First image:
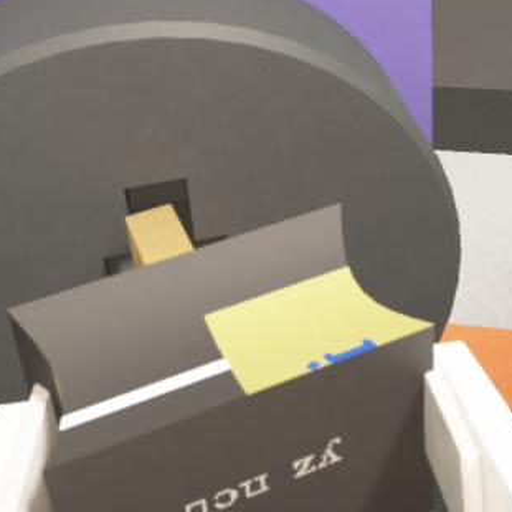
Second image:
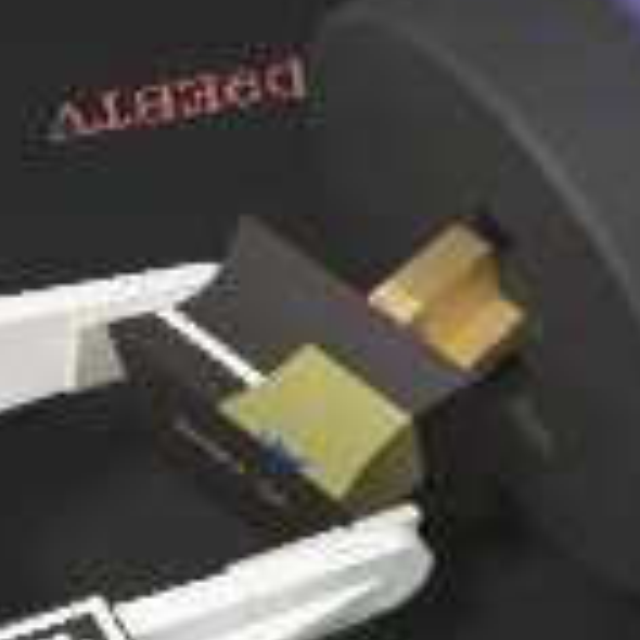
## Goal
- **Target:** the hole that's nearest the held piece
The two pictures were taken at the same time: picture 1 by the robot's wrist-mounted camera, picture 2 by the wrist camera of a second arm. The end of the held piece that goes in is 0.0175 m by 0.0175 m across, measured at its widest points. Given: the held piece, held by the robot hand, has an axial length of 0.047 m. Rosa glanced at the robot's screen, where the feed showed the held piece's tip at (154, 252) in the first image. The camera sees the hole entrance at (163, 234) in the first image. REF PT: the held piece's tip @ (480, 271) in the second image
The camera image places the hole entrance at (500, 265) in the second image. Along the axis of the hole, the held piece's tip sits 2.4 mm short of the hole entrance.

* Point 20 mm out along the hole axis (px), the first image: (176, 322)
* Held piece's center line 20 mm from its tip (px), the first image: (192, 338)
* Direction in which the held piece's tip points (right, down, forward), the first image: [-0.38, -0.41, 0.83]
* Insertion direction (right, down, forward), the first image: [-0.20, -0.43, 0.88]
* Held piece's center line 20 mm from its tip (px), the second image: (384, 354)
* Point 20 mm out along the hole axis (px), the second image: (387, 332)
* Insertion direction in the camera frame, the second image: [0.77, -0.49, 0.41]
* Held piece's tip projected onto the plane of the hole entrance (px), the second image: (493, 263)
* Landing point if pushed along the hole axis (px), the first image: (153, 242)
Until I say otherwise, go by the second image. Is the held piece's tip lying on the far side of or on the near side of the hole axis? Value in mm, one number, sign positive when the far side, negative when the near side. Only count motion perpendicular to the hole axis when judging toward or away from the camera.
+2.1
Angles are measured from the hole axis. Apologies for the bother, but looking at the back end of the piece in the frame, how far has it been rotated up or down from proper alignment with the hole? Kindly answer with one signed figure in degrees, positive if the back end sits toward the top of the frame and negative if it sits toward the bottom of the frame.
-9°
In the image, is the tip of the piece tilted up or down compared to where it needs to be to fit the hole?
up
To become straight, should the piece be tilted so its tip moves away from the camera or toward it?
It should be tilted so its tip moves toward the camera.
